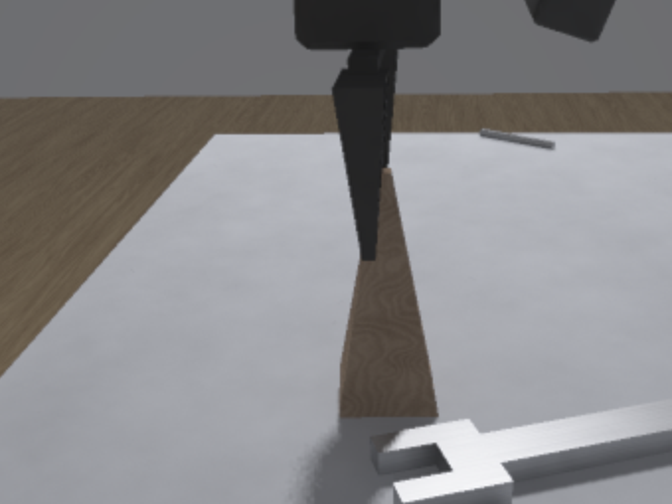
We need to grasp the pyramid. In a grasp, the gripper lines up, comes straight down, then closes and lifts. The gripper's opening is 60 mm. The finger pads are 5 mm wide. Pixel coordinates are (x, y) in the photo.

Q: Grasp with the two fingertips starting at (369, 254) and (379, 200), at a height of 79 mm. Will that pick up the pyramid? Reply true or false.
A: true
